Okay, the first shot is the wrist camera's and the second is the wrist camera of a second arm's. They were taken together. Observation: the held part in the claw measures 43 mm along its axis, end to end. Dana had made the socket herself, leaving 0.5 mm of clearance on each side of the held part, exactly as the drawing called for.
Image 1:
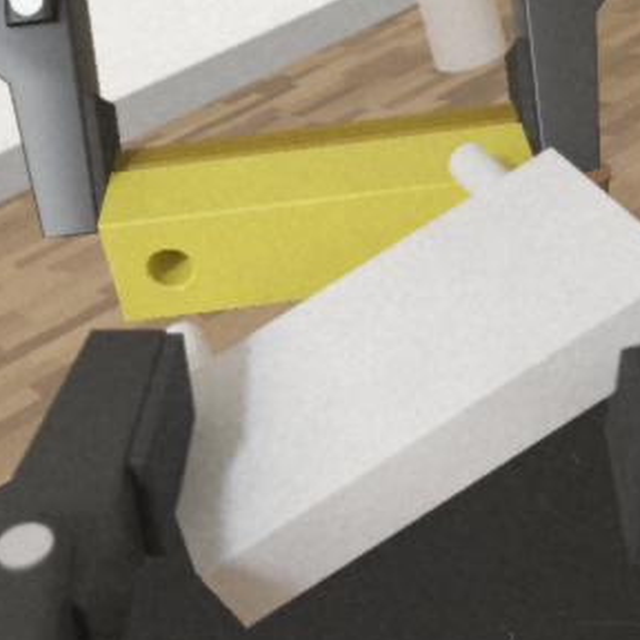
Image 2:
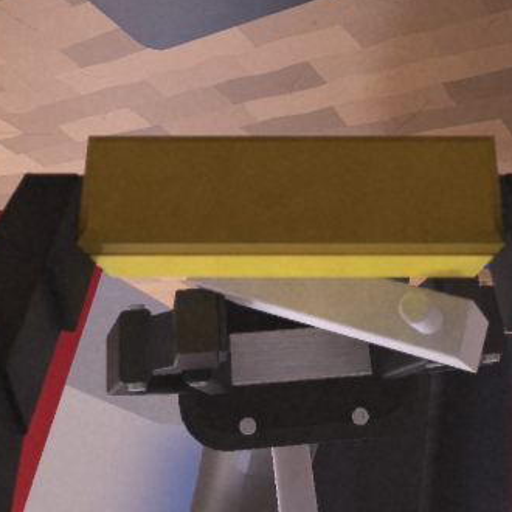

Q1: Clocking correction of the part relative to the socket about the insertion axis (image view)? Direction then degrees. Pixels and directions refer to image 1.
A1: CW 18 deg
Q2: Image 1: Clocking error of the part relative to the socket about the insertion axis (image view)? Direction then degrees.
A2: CCW 18 deg
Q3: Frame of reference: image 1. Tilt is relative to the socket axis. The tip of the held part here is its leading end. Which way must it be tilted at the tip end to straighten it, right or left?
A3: right
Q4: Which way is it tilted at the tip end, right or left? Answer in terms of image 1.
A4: left
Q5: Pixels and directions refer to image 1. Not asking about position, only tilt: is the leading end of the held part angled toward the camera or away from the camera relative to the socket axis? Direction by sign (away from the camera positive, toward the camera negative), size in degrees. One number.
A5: +1
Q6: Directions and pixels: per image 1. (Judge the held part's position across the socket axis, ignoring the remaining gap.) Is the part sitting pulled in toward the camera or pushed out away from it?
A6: Pulled in toward the camera, 6.2 mm.
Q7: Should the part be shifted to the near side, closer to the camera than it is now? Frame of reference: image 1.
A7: No
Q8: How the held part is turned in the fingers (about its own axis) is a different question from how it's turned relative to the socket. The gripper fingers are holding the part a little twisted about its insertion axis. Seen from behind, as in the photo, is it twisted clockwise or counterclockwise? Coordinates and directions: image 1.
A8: Counterclockwise
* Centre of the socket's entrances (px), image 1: (326, 250)
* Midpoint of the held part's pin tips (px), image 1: (324, 248)
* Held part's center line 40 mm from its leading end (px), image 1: (452, 431)
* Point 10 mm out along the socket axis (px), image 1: (328, 290)
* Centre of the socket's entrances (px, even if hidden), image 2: (293, 229)
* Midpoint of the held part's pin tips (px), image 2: (296, 275)
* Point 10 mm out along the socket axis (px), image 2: (294, 244)
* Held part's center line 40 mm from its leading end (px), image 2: (353, 310)
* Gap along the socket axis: 8.9 mm
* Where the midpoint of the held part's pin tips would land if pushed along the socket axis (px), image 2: (295, 264)
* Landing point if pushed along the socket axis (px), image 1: (322, 213)
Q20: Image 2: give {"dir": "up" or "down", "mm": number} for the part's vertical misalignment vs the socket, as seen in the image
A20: {"dir": "down", "mm": 6.2}
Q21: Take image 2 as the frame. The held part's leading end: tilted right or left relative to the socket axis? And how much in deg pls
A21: Left, 18 degrees
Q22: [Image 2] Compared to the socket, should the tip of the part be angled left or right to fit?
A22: Right.
